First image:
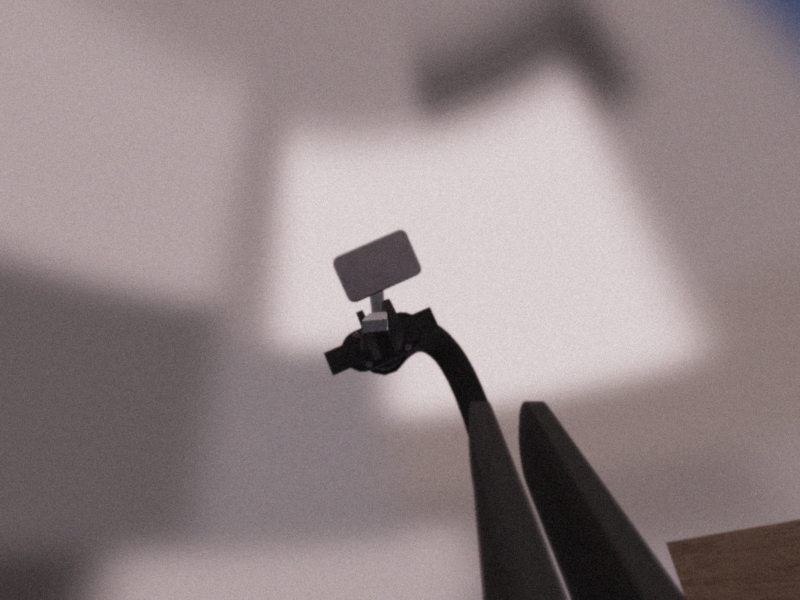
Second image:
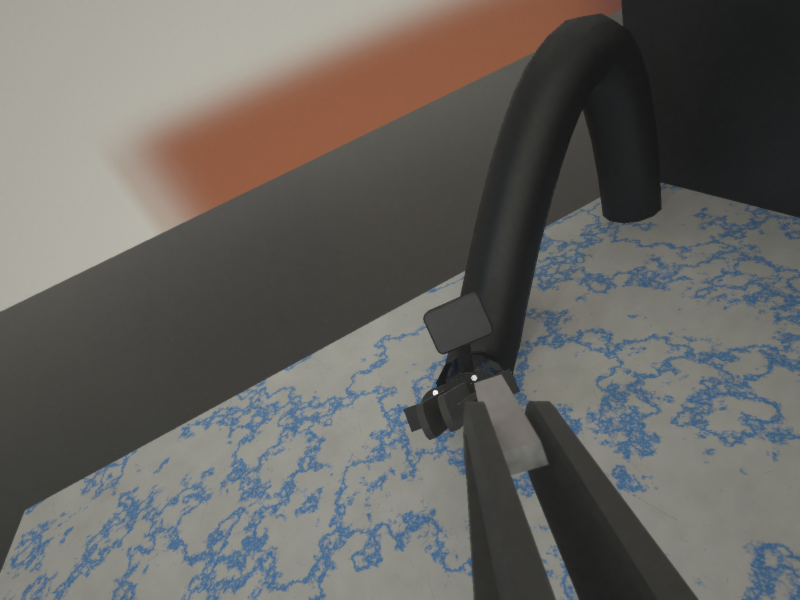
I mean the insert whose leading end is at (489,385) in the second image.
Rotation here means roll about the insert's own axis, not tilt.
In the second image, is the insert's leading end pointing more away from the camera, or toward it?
Away

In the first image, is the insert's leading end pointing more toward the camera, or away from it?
Toward

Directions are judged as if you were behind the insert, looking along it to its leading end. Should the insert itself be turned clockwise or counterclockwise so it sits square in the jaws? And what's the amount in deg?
Clockwise, 18°
